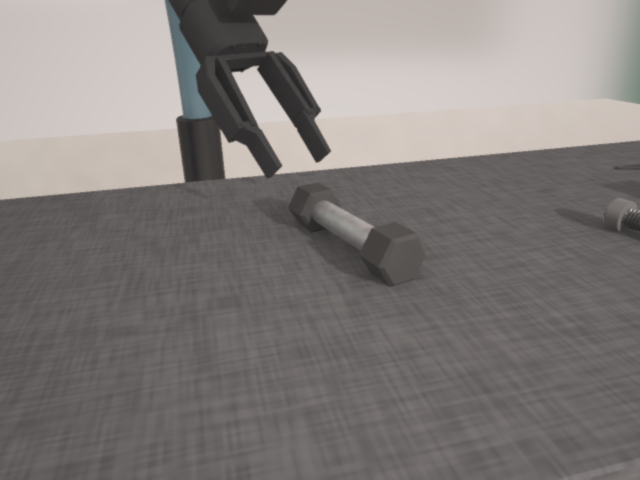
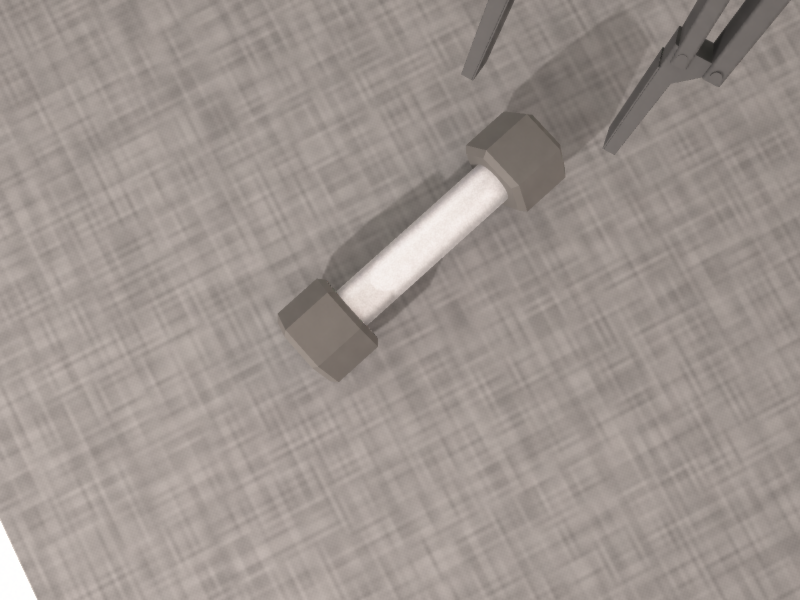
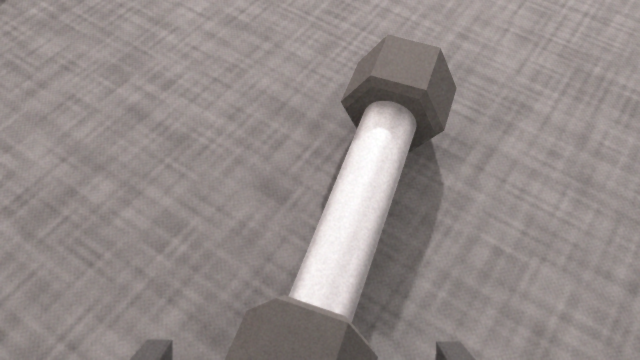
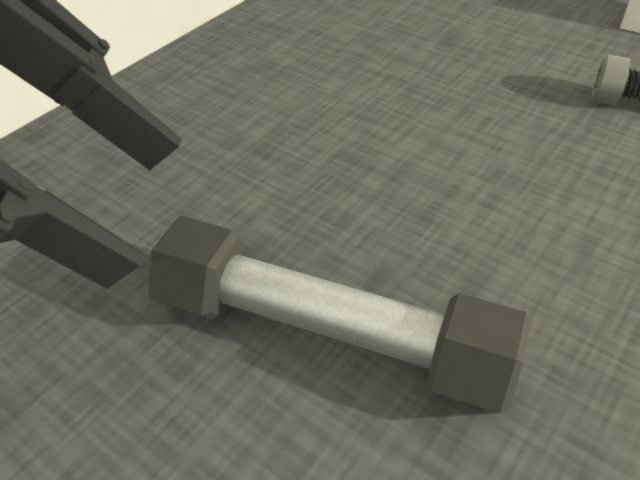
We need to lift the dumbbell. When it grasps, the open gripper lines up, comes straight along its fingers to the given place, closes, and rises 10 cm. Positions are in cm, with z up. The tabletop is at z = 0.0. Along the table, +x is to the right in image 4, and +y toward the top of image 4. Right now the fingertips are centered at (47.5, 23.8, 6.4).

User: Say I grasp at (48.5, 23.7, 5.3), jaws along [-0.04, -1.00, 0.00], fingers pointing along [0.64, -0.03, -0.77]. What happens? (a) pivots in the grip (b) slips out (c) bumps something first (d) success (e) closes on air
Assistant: e
